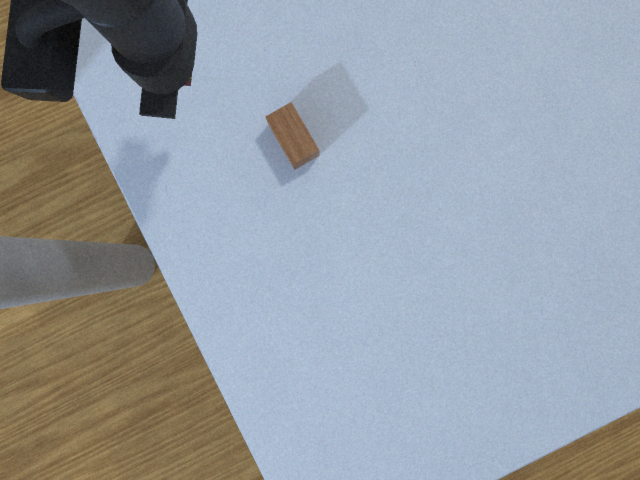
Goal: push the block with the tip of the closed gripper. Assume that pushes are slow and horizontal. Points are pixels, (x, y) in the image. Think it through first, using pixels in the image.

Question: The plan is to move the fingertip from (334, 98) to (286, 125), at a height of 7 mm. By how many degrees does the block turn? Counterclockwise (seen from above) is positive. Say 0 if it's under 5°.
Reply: Center of mass: (292, 136)
Looking along the push, its line passes 14 mm right of the center of mass.
Pushing on the right turns it counterclockwise.
Answer: 36
